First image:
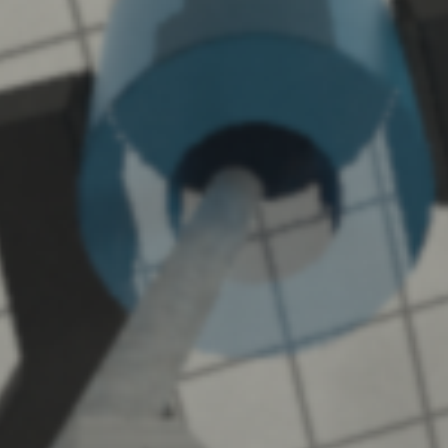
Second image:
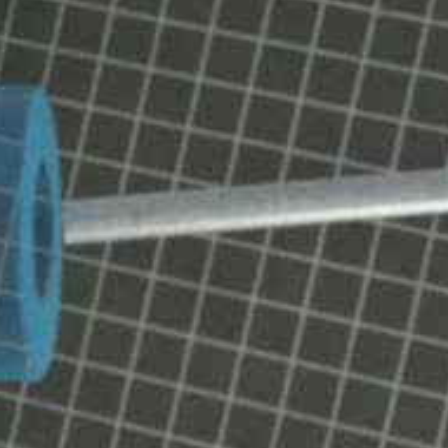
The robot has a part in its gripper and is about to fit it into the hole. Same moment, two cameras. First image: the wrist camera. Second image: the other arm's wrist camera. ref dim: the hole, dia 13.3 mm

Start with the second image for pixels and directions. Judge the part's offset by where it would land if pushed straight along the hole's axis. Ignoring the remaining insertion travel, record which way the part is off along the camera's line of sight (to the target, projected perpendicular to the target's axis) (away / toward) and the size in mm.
Away, 1.8 mm
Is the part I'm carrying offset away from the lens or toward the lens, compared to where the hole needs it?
It's offset away from the lens.
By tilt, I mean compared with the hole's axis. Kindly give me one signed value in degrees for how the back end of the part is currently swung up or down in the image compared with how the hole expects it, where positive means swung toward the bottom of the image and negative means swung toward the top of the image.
-5°
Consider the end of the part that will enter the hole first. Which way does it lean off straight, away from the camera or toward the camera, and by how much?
Toward the camera, 11°
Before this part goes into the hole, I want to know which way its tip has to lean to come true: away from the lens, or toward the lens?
Away from the lens
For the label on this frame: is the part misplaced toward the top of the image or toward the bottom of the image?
Top
